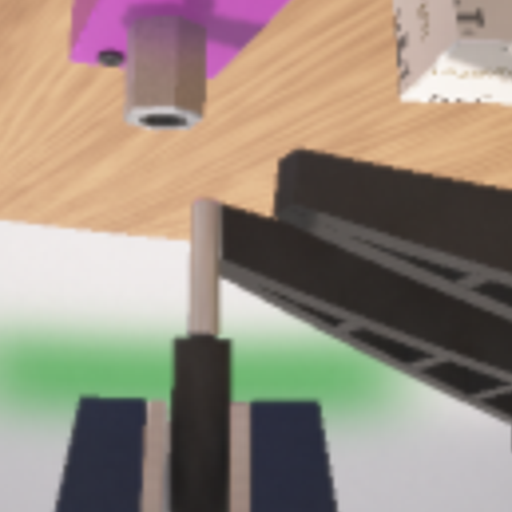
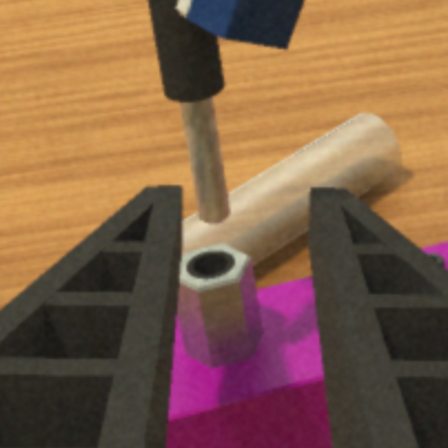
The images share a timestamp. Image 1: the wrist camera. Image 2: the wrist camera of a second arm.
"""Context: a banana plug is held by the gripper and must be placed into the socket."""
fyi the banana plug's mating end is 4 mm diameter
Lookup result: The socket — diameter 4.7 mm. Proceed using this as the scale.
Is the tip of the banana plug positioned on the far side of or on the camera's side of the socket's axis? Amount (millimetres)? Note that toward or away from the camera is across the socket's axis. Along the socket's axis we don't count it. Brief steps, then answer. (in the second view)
The second view: tip at [215, 218], socket at [210, 264]
The first view: tip at [206, 200], socket at [163, 121]
Let g be the gap along the axis, d the offset away from the second view's camera, and s the offset to the right in the second view
s ≈ 1.6 mm
In the second view it looks 5.6 mm out along the axis: 0.83 g + 0.55 d = 5.6
In the first view it looks 5.8 mm across the axis (right is positive): -0.93 d + 0.37 s = 5.8
Solving: g = 10.5 mm, d = -5.6 mm
=> Camera's side, 5.6 mm
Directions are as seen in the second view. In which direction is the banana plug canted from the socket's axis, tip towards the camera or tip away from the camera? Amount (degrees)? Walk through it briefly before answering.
If it were straight, the banana plug would be seen about 58° from end-on
It's seen about 60° from end-on
Its rear end leans 60 - 58 = 2° away from the camera, so its tip points towards the camera
=> Towards, 2°
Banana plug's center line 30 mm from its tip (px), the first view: [200, 434]
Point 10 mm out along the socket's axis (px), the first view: [161, 195]
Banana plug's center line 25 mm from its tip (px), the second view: [185, 34]
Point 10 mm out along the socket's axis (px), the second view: [199, 200]
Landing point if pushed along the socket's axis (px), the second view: [226, 286]
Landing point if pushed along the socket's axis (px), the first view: [207, 123]
